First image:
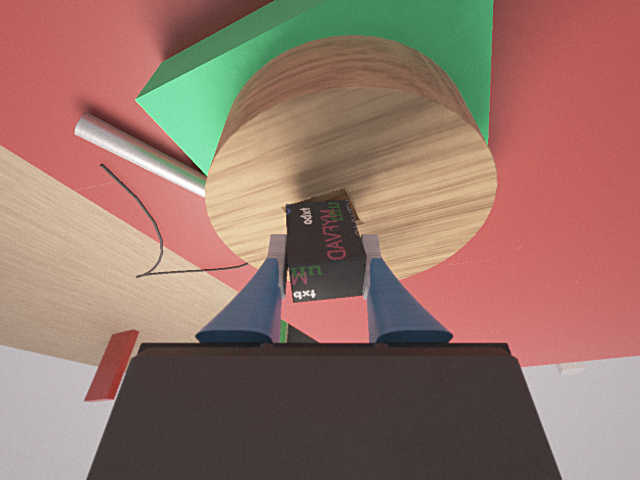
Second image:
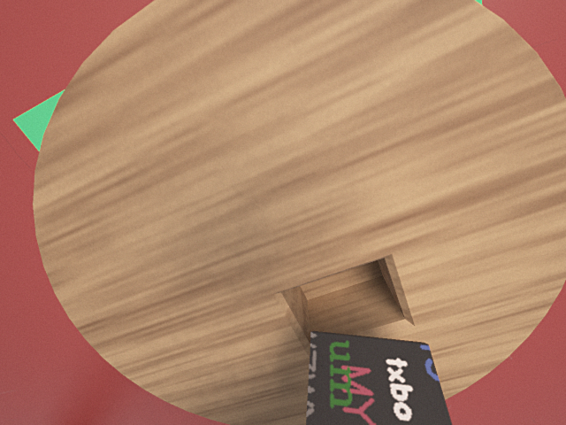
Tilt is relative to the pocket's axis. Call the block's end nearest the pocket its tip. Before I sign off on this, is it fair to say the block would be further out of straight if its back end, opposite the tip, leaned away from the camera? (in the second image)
Yes

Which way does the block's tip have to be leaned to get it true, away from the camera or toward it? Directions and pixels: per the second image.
Away

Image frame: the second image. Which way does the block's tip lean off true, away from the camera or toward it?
Toward

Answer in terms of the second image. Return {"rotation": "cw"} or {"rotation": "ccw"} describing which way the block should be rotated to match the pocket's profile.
{"rotation": "ccw"}

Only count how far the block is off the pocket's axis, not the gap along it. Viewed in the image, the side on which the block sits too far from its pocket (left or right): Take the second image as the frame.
Right

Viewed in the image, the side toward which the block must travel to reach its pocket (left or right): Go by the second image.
Left

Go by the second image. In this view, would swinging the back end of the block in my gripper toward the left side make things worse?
Yes

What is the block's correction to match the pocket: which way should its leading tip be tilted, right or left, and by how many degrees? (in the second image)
Left, 10 degrees

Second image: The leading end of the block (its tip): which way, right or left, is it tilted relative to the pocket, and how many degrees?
Right, 10°

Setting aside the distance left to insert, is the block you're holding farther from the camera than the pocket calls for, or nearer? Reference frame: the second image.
Farther
